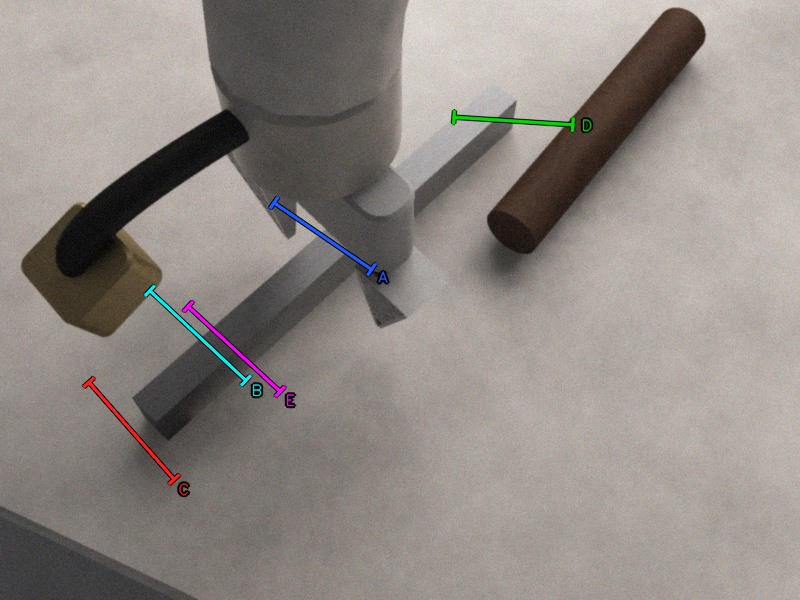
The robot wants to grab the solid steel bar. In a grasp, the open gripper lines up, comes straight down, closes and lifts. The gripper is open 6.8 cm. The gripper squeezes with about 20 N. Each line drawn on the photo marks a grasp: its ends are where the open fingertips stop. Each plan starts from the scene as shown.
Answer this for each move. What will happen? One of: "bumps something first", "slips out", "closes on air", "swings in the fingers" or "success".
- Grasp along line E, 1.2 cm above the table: swings in the fingers
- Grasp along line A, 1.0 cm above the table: success
